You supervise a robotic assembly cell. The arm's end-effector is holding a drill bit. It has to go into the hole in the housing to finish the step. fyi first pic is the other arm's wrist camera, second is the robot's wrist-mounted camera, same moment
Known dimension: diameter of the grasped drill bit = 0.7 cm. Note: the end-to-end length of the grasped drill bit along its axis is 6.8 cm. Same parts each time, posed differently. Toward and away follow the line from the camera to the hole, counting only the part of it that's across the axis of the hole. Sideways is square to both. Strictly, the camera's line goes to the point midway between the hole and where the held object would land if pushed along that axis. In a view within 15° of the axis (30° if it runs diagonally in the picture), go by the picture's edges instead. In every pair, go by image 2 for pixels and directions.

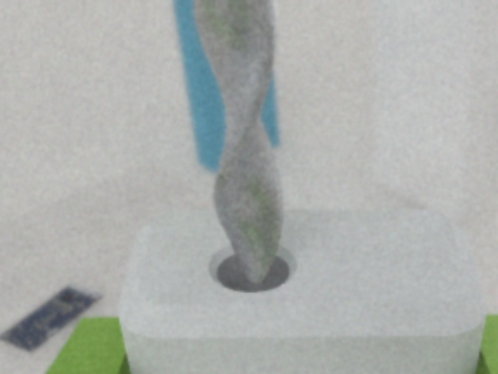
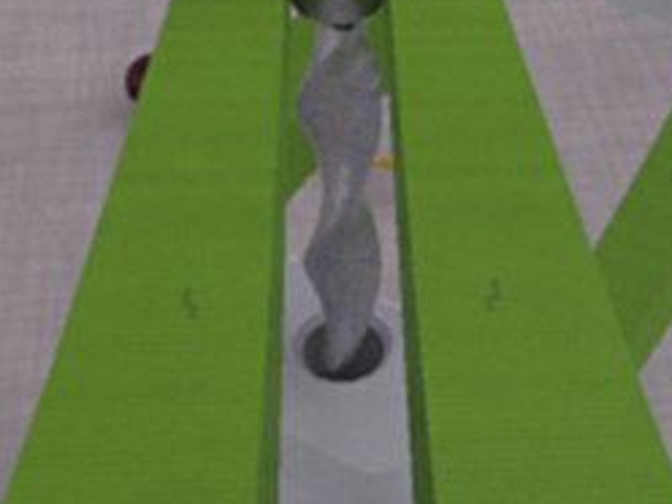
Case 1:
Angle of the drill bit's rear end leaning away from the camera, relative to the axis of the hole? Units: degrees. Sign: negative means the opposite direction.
0
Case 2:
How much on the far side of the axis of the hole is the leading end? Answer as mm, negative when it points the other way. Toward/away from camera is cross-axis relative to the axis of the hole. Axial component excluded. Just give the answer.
0.0
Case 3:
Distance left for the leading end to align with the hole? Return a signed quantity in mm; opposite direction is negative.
0.0
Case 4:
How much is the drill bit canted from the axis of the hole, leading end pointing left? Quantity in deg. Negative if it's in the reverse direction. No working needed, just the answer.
0
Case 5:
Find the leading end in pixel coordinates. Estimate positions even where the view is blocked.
(343, 343)

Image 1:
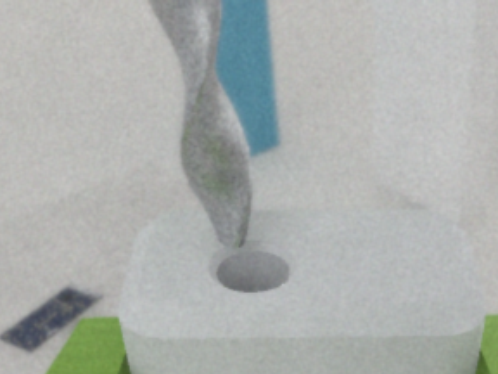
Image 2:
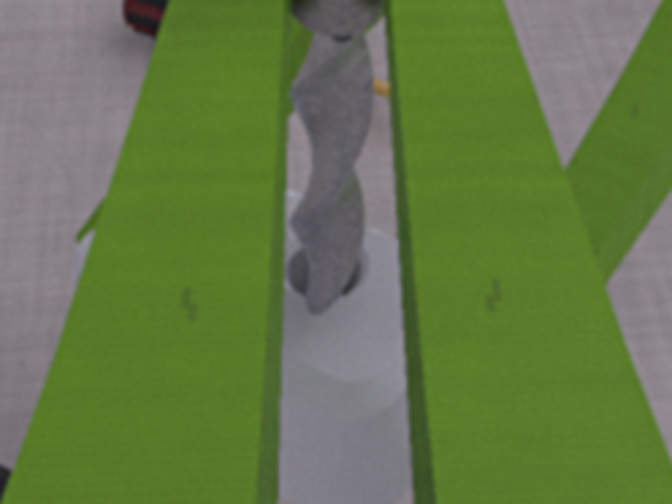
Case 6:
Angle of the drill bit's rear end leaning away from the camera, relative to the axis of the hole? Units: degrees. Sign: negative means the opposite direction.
-7
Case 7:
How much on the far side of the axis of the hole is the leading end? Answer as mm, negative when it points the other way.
-4.2
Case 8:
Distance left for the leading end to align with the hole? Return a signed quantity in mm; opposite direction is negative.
0.0
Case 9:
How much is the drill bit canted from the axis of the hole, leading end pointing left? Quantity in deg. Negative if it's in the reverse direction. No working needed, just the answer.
2
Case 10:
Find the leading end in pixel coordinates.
(324, 285)

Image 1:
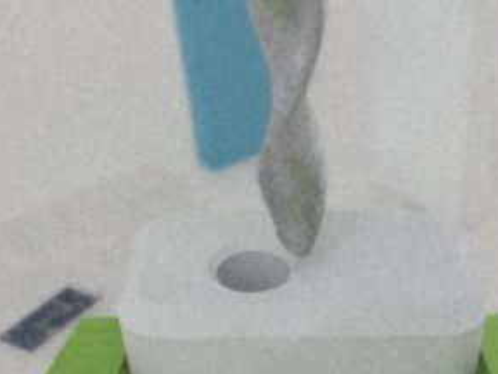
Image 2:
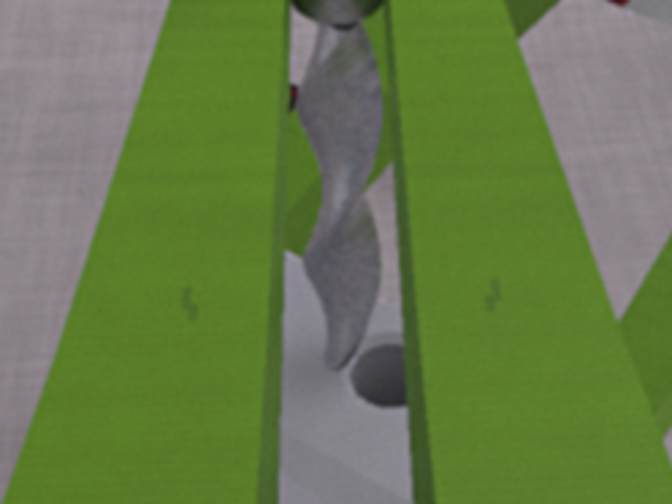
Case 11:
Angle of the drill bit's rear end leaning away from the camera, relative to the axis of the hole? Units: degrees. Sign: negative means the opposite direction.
0
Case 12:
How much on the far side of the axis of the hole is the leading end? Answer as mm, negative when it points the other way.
1.3
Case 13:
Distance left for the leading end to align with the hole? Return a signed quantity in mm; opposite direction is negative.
-4.4
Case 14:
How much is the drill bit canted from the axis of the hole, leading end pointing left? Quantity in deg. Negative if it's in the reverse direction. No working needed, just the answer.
0
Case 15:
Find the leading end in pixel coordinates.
(343, 343)

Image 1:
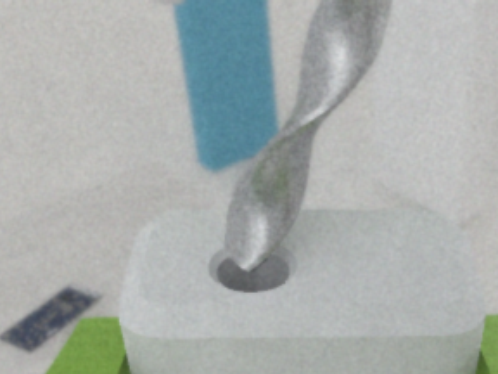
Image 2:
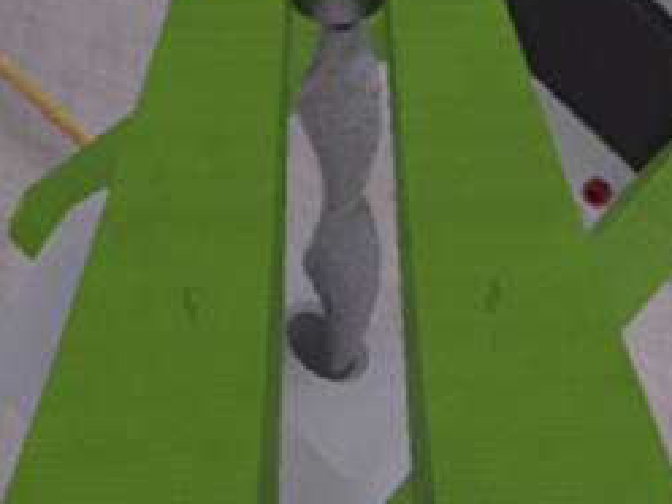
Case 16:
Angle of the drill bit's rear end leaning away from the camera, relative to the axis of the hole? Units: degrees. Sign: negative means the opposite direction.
-18
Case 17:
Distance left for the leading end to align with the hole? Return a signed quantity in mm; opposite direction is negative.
1.3
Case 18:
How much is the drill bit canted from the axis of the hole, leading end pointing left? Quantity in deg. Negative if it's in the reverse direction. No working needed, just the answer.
-28
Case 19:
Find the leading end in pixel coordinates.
(343, 343)

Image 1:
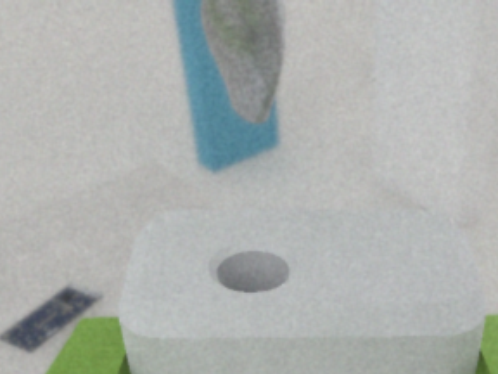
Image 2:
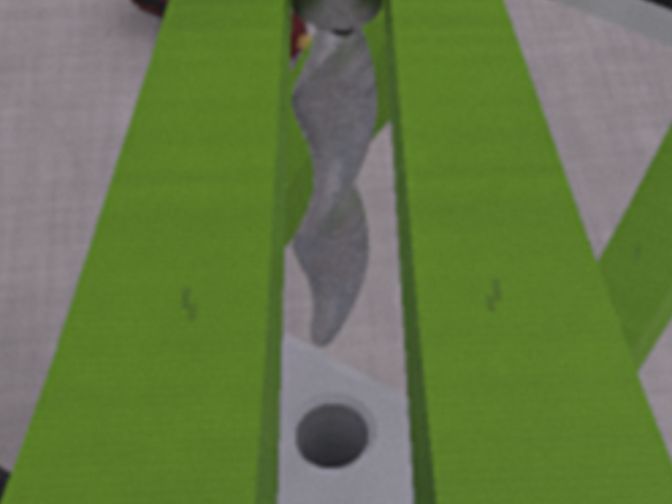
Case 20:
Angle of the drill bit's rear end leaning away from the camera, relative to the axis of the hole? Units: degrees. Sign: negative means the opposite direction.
3
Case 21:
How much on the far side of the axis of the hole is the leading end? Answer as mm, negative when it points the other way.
1.4
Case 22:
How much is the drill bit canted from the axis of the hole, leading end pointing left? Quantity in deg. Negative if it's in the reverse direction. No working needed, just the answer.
2
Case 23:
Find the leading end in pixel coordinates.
(328, 318)
